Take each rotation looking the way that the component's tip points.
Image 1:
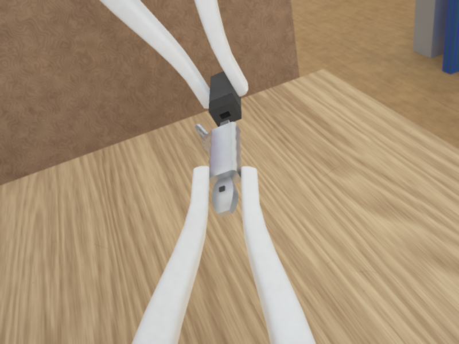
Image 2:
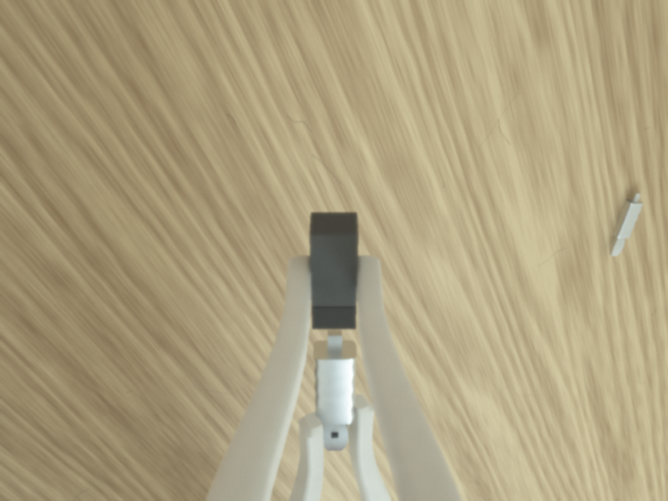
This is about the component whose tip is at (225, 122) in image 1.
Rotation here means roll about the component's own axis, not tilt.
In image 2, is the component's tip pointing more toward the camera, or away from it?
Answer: Toward

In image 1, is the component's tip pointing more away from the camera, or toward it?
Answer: Away

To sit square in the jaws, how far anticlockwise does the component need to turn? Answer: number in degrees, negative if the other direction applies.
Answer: -26
